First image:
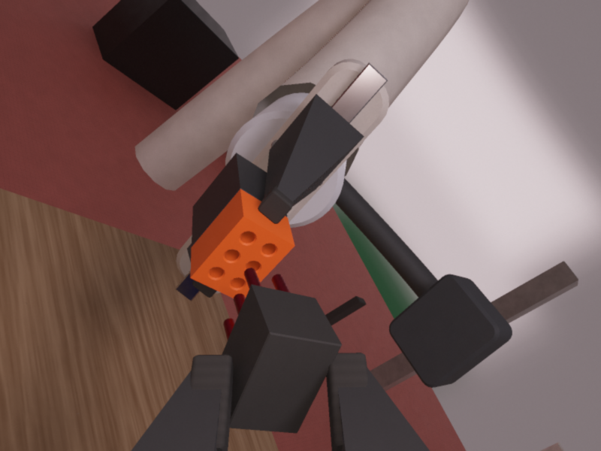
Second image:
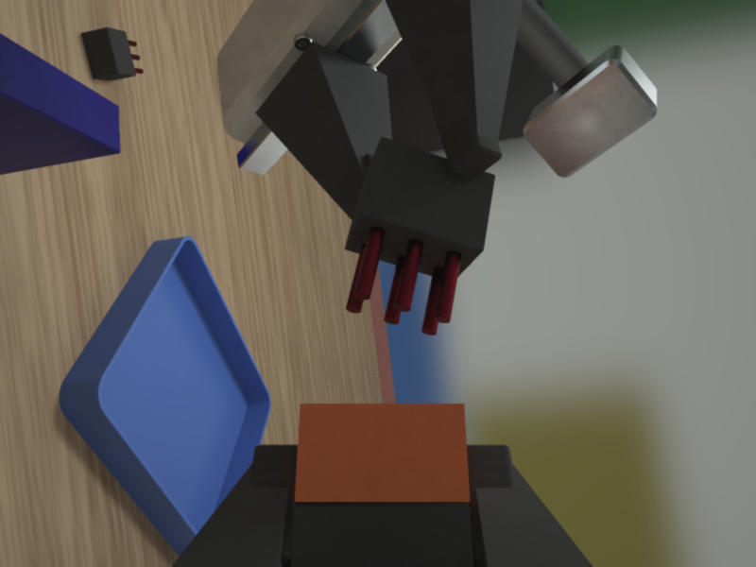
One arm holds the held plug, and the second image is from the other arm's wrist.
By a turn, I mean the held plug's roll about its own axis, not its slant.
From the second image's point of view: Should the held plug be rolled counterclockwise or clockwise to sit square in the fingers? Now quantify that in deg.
clockwise, 23 degrees
